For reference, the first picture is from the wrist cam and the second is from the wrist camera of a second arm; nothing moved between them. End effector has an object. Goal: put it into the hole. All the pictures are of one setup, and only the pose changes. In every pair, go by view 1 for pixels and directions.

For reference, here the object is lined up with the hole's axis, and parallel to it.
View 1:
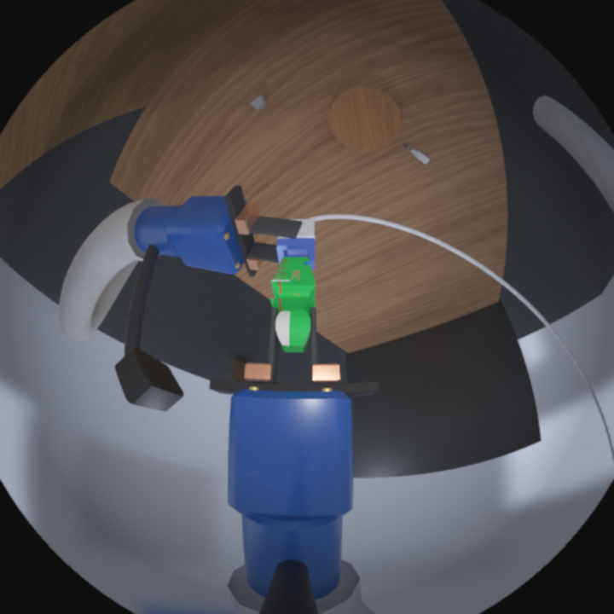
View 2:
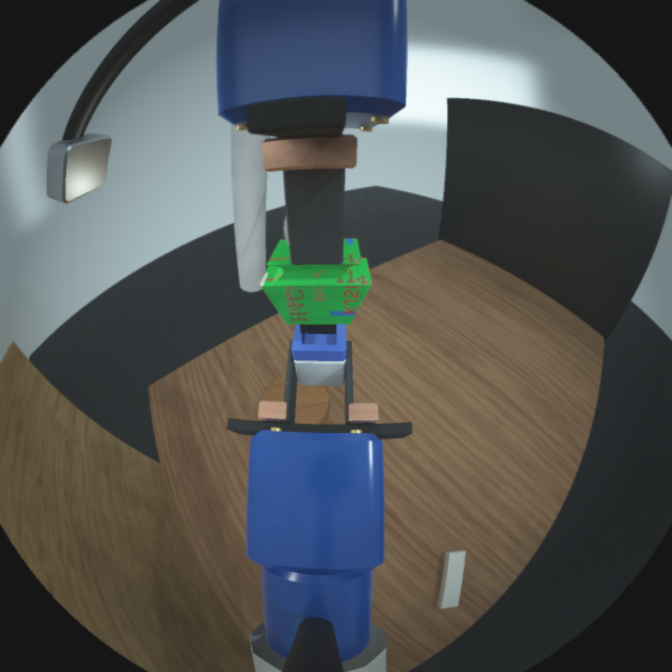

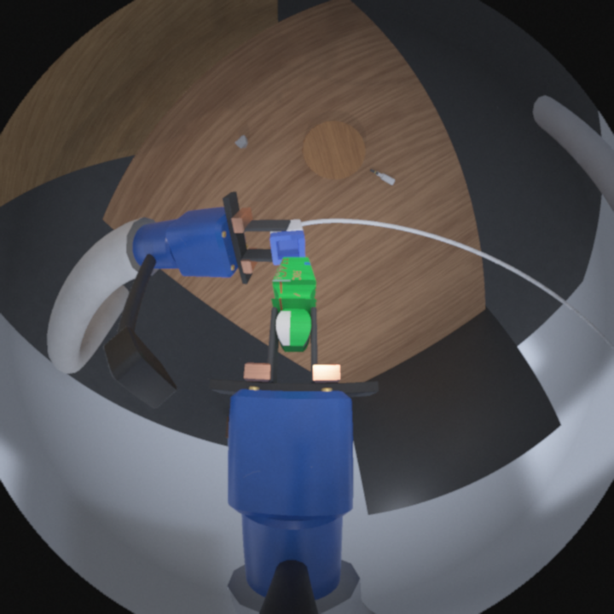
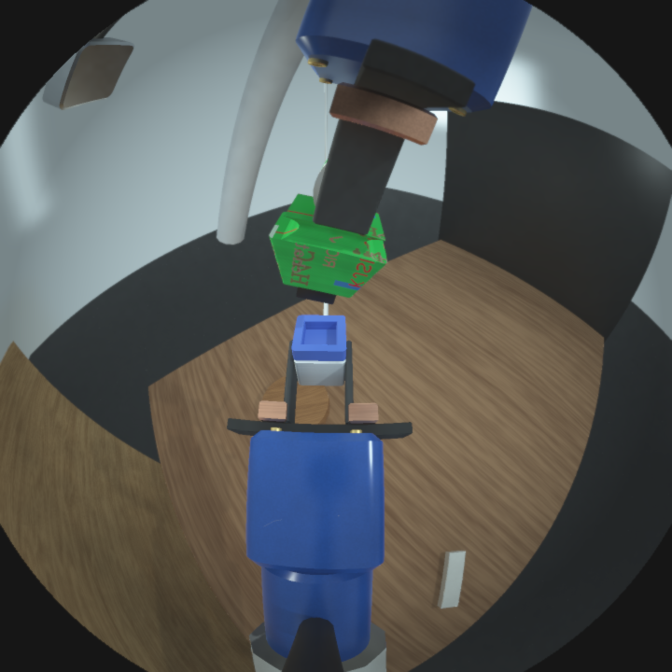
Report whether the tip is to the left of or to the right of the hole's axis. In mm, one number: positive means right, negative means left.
4.7
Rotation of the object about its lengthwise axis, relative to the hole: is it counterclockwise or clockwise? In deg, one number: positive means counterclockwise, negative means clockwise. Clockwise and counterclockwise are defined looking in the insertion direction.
-2
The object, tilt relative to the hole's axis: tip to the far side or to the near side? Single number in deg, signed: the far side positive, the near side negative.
-14
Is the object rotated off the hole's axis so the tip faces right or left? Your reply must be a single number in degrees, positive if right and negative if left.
8
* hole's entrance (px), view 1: [288, 250]

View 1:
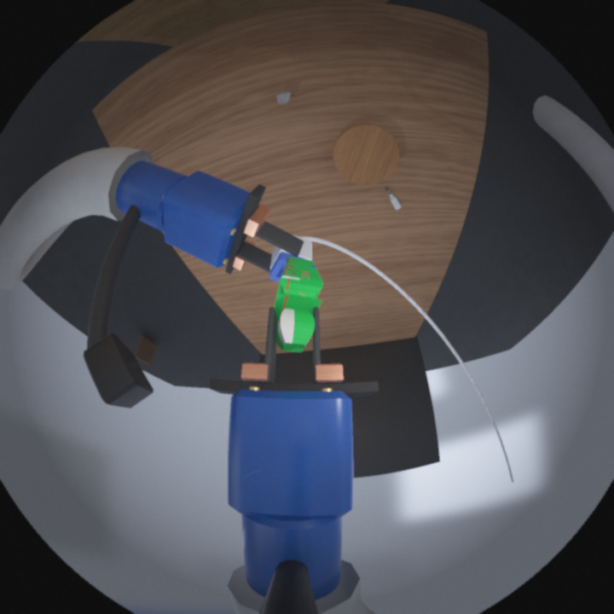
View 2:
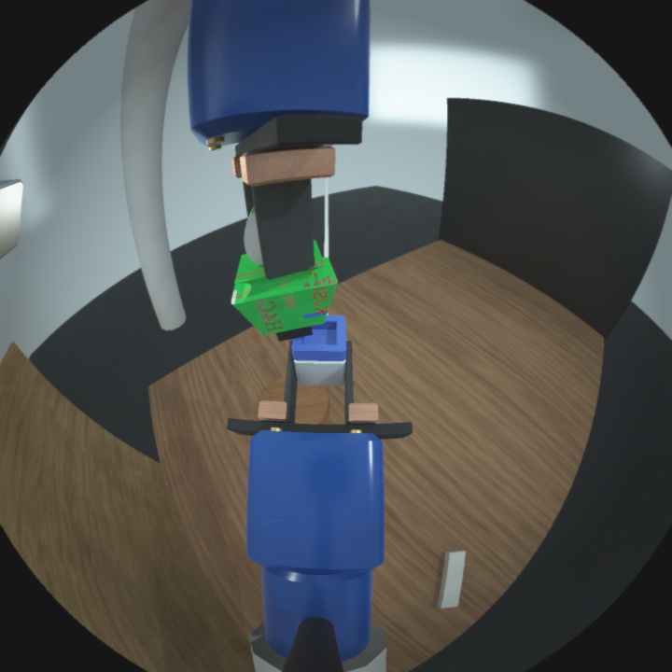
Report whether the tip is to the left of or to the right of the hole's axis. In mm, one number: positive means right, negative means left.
4.8
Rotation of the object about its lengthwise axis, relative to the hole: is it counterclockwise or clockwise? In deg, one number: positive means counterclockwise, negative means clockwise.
12
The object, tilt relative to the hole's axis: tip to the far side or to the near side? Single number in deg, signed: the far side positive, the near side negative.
4
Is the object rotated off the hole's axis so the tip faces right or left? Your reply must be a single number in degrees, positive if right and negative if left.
0
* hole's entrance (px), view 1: [290, 273]

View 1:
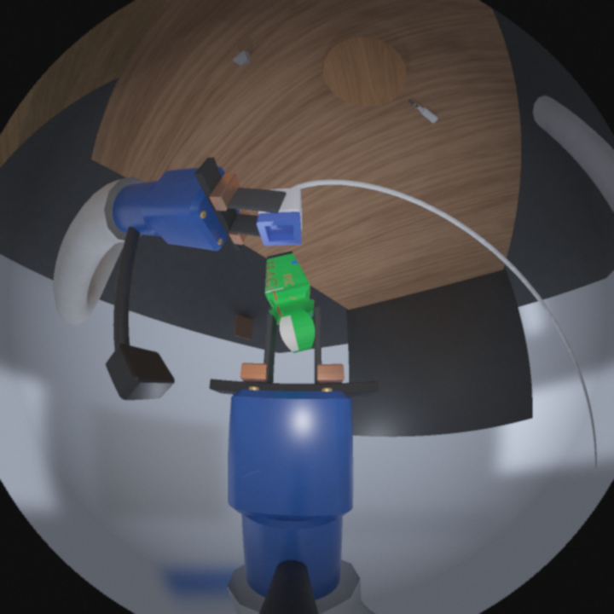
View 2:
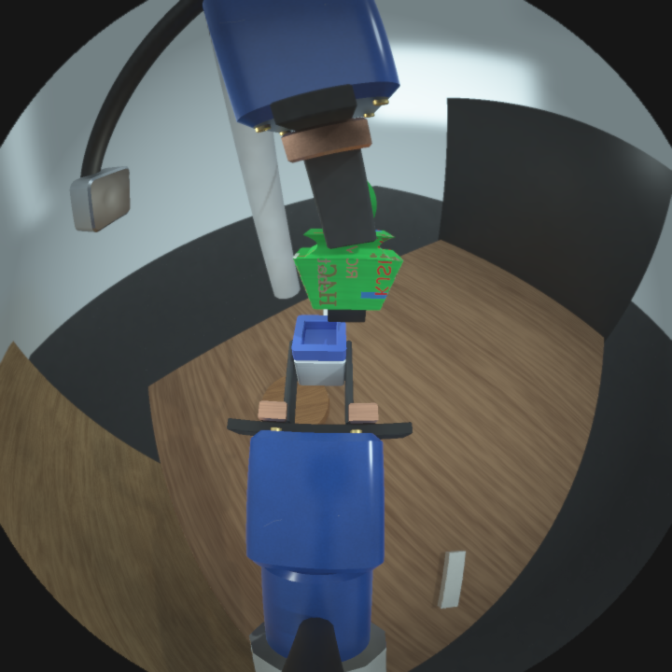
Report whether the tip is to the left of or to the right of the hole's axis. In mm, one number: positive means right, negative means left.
1.4
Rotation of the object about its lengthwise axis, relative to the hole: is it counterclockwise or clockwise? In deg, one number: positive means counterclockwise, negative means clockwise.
-1
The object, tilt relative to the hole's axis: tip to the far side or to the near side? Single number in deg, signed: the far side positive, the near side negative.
2
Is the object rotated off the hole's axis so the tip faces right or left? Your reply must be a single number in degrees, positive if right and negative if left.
-14
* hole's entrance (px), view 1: [280, 234]

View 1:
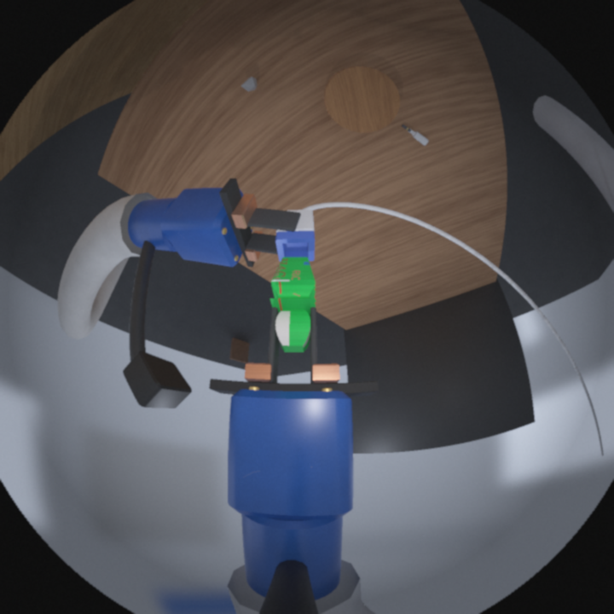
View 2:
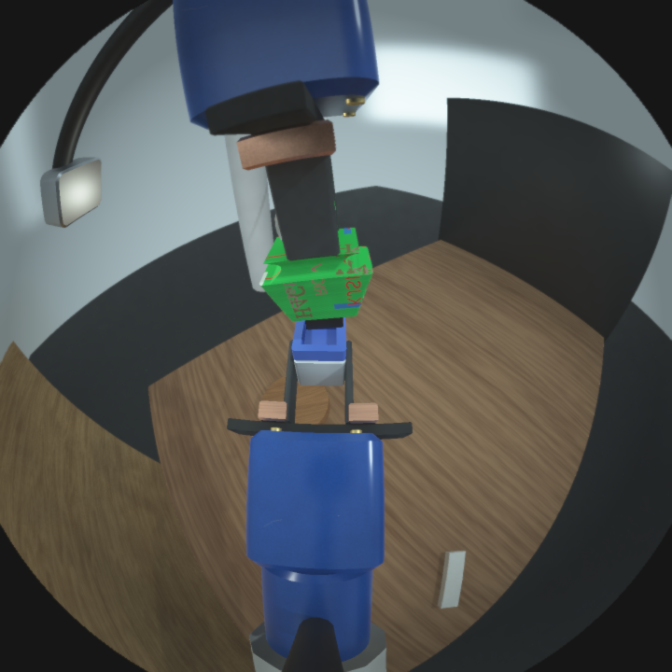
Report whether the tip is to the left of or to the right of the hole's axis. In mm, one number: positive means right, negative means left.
0.2
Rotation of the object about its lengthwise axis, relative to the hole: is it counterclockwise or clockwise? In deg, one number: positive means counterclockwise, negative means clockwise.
0
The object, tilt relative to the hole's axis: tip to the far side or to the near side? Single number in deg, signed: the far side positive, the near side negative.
6
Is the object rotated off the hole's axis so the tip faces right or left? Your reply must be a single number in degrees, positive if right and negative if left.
2
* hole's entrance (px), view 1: [295, 250]
